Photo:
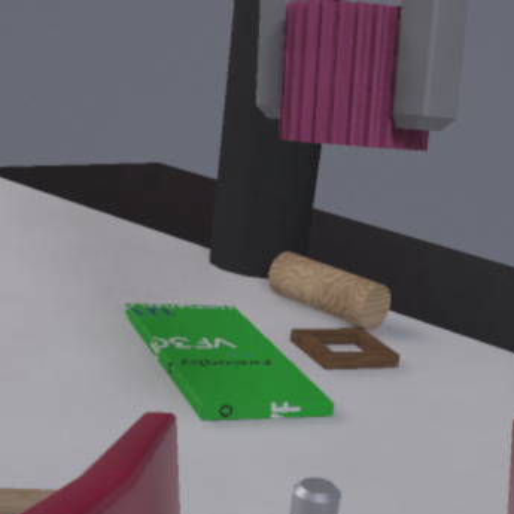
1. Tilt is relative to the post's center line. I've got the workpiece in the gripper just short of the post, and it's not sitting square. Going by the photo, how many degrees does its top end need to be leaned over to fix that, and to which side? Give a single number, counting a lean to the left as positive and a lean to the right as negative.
-4.8°
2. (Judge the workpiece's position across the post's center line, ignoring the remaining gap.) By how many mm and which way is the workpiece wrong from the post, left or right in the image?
3 mm left
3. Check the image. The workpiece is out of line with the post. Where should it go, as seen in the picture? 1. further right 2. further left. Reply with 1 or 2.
1
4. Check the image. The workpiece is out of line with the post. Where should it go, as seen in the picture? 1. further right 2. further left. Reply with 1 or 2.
1
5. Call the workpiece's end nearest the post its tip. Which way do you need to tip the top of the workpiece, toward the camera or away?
toward
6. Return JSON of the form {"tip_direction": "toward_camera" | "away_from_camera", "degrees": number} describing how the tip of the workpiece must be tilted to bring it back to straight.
{"tip_direction": "away_from_camera", "degrees": 5.5}
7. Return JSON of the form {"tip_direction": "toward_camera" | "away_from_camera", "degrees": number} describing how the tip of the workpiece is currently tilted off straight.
{"tip_direction": "toward_camera", "degrees": 5.5}
